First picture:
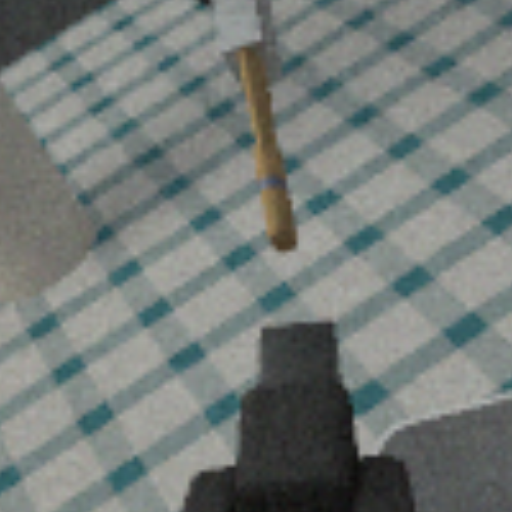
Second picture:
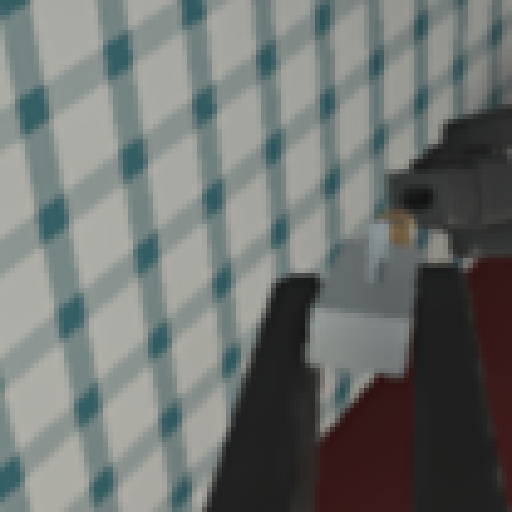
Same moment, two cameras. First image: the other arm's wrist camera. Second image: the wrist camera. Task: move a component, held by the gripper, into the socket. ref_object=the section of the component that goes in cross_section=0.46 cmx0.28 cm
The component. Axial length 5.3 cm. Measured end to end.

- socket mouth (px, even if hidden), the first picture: (302, 354)
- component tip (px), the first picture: (283, 242)
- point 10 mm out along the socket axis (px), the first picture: (303, 292)
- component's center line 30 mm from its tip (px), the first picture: (246, 31)
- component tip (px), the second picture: (394, 221)
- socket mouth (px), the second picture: (417, 198)
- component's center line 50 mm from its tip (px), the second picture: (361, 331)
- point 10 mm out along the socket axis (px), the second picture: (386, 204)
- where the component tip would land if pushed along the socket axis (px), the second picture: (440, 211)
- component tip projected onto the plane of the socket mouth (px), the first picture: (279, 331)

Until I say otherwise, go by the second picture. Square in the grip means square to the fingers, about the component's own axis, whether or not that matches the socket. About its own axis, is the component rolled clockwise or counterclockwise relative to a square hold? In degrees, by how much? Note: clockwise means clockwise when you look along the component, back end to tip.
Hard to tell from this view: probably between 19 degrees clockwise and 18 degrees counterclockwise. A closer look or another angle would help.

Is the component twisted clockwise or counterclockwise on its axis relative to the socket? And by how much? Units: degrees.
Can't tell exactly from this view: probably between 25 degrees clockwise and 12 degrees counterclockwise. A closer look or another angle would help.

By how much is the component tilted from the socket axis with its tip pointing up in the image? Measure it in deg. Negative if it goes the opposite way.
10

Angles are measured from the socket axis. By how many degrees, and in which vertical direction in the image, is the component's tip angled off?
10° up

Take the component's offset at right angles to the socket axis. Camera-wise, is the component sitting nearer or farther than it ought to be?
nearer

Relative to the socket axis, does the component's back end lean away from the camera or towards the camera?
towards

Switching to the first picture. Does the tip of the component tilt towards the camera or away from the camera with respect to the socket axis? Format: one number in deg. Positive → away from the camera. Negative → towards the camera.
20
